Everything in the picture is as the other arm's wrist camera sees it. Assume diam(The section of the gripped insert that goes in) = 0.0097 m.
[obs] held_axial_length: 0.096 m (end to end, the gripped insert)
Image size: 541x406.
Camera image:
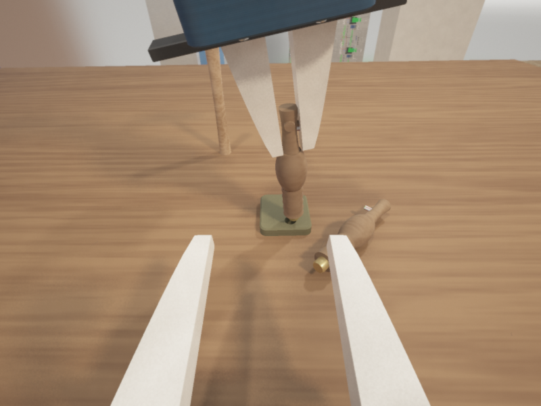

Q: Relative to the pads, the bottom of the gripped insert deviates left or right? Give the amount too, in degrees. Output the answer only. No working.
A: 5° left
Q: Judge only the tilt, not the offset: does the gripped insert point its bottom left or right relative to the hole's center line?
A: right
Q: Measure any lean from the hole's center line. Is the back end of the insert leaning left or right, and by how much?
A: Left, 4°
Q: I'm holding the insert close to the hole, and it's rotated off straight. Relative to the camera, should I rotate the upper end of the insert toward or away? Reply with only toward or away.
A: away
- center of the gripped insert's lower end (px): (293, 217)
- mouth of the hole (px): (290, 220)
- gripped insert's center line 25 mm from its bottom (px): (292, 195)
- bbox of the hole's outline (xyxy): [284, 216, 296, 224]
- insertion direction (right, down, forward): [0.02, 0.79, 0.62]
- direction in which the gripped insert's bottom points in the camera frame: [0.09, 0.73, 0.67]
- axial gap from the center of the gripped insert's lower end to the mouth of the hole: 4.4 mm
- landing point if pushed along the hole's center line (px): (293, 221)
